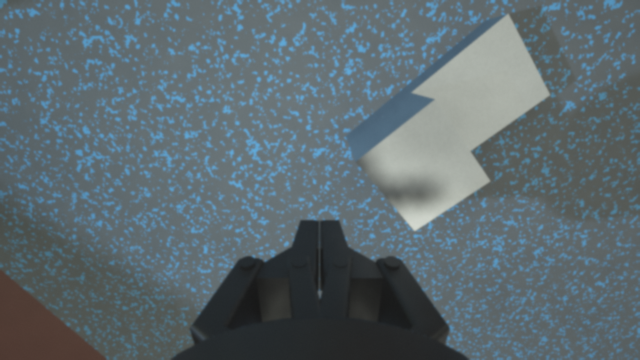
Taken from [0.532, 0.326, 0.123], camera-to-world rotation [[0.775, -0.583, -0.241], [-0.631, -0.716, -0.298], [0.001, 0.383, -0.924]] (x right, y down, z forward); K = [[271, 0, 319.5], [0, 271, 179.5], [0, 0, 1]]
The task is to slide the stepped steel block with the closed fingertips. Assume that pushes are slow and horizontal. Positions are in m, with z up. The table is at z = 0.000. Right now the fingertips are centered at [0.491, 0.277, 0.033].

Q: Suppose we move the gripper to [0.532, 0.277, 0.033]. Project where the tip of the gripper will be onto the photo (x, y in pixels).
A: [405, 181]

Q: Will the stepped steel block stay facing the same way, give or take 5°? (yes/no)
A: yes

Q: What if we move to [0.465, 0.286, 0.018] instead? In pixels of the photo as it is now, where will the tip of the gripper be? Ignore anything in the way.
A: [263, 239]

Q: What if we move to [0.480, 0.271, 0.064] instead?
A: [303, 333]

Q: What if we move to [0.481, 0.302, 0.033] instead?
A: [257, 211]
